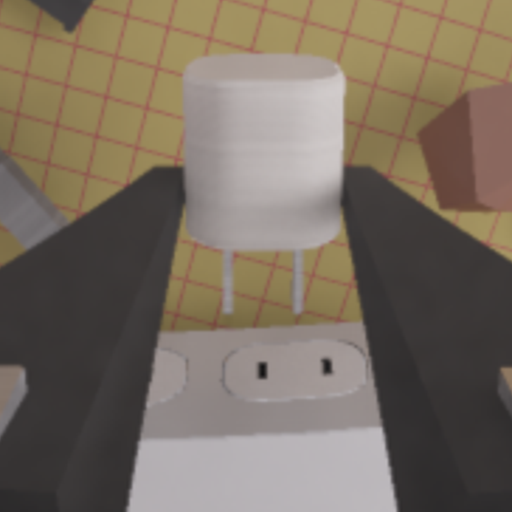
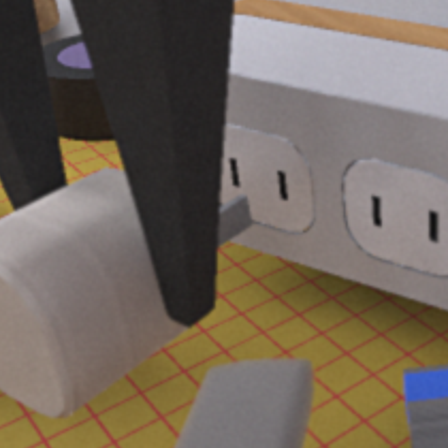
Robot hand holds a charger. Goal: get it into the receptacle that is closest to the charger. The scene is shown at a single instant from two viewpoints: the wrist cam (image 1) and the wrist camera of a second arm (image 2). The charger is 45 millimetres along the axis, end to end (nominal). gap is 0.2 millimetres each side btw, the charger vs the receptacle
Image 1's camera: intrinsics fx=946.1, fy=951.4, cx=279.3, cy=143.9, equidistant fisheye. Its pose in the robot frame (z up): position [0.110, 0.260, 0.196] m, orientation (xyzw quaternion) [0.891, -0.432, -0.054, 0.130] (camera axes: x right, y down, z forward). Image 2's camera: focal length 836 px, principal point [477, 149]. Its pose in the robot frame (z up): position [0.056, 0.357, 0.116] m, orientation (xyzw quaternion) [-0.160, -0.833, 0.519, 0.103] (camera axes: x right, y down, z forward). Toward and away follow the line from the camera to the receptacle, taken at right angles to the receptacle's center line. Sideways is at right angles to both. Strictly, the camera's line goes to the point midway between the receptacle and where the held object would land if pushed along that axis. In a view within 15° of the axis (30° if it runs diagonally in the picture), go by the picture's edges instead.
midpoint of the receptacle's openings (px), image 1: [294, 368]
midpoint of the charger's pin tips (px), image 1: [262, 307]
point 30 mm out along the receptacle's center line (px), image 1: [286, 226]
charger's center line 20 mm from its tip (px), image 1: [262, 204]
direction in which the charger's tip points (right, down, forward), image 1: [-0.01, 0.97, 0.25]
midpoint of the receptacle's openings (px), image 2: [258, 179]
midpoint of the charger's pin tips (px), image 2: [223, 200]
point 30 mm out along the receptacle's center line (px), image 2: [148, 249]
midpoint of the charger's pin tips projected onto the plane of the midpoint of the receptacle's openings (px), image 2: [276, 166]
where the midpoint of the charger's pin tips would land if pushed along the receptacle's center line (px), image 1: [267, 380]
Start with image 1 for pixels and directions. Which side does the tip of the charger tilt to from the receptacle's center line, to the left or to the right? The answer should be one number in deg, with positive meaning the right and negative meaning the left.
-4
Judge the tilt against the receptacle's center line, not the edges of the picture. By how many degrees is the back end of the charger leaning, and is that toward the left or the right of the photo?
4°, toward the right.
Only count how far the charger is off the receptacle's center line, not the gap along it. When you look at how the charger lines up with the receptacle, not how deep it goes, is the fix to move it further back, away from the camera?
Yes
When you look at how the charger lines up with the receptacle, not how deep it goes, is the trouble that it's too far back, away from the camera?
No
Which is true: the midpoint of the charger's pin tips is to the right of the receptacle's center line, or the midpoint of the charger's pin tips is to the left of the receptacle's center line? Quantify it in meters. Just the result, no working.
0.0054 m left
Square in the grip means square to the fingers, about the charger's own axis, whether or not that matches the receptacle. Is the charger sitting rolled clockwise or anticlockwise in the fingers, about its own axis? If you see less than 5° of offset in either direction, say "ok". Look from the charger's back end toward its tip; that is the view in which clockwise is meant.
ok
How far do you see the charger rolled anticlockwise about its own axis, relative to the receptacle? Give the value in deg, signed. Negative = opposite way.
2
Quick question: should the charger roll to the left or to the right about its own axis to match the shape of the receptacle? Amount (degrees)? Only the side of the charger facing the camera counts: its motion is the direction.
2° left
